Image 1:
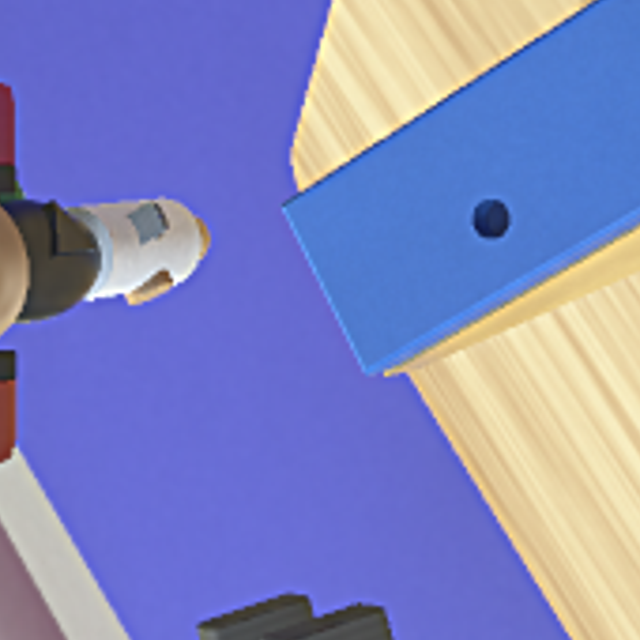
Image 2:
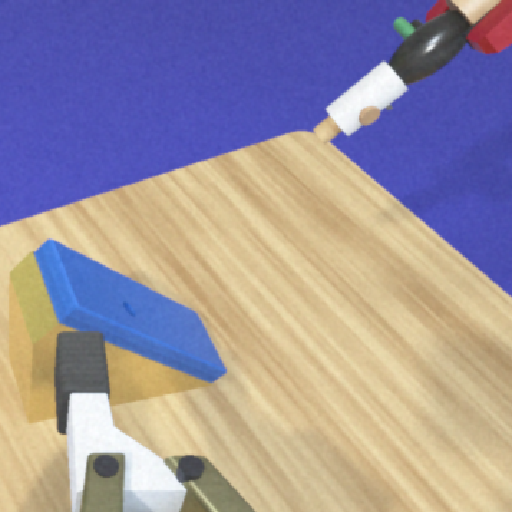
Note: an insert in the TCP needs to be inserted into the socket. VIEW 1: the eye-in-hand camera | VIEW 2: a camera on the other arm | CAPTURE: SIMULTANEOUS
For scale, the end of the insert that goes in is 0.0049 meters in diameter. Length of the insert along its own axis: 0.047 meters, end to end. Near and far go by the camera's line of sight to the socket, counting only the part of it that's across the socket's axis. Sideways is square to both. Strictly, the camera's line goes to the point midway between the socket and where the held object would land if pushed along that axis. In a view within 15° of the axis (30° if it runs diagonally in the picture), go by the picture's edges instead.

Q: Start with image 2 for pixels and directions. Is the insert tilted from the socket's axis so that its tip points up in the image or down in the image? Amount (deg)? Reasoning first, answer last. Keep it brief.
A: Tip at [319, 136]
30 mm back along its center line: [436, 42]
If it were straight, that would be at [434, 41]
The difference has a component of 2.9 px down in the image
At about 4.45 px/mm, that's 2.9 / 4.45 = 0.7 mm
Its back end leans asin(0.7 / 30) = 1° that way, so its tip points up in the image
So: 1° up
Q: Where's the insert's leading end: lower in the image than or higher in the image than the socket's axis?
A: higher
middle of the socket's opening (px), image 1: [491, 219]
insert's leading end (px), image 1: [190, 238]
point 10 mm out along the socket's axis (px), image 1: [459, 221]
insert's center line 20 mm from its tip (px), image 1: [76, 253]
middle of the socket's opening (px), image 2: [129, 309]
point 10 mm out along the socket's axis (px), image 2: [154, 288]
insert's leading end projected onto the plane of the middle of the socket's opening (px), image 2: [120, 301]
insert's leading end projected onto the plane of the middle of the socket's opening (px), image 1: [465, 219]
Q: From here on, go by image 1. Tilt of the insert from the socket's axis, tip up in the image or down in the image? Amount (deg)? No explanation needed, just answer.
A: 2° up
